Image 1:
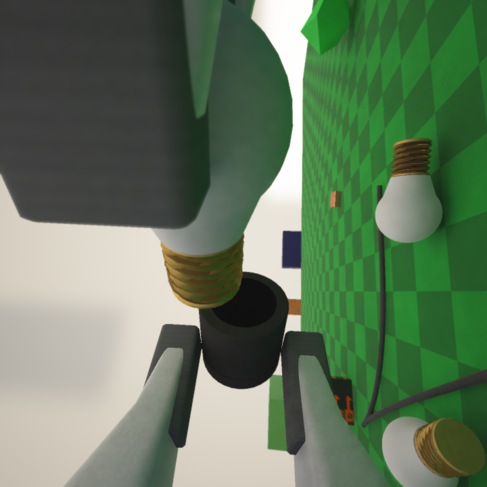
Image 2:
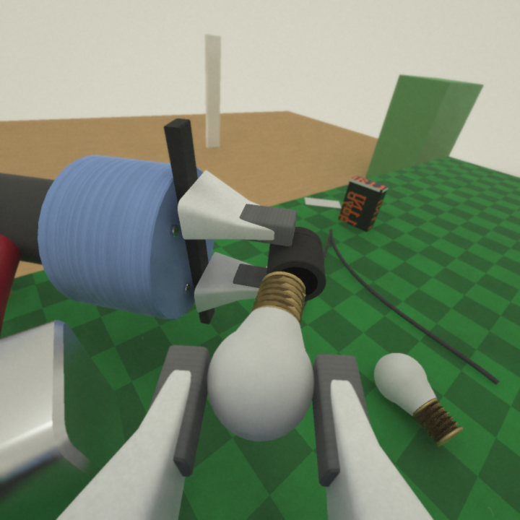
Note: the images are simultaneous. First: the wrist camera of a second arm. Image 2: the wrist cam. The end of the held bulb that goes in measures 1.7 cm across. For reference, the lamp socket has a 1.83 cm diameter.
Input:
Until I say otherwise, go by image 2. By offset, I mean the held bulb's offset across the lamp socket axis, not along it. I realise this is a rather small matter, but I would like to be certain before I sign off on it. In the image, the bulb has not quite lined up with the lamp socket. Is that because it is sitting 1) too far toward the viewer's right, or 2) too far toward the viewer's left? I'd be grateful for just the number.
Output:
2
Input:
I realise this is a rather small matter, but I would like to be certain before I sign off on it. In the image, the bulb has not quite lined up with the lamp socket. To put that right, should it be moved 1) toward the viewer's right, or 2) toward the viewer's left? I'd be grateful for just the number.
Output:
1
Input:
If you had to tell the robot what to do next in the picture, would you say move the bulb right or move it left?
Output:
I'd say move it right.
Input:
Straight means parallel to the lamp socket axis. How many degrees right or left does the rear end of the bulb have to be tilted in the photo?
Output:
8° right.
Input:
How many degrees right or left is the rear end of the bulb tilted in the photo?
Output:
8° left.
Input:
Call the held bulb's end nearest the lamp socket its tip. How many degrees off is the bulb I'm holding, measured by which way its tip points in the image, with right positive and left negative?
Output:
8°
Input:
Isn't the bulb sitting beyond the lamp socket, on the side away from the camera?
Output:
No
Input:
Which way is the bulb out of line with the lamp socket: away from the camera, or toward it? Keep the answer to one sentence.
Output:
It is out of line toward the camera.
